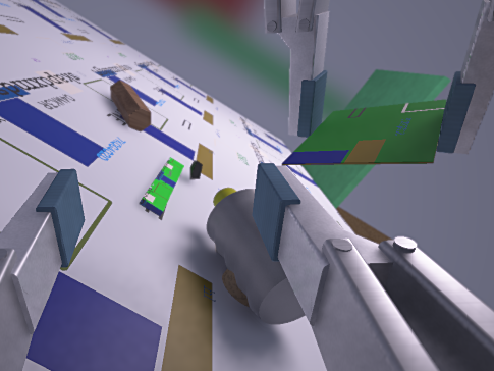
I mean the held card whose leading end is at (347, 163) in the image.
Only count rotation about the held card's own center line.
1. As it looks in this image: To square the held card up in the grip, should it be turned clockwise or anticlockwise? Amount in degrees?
Clockwise, 11°

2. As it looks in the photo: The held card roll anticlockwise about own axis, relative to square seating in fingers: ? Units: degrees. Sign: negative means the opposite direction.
11

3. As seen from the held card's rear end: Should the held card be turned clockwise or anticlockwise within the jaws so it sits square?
Anticlockwise

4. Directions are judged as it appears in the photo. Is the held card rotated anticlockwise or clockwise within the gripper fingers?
Anticlockwise
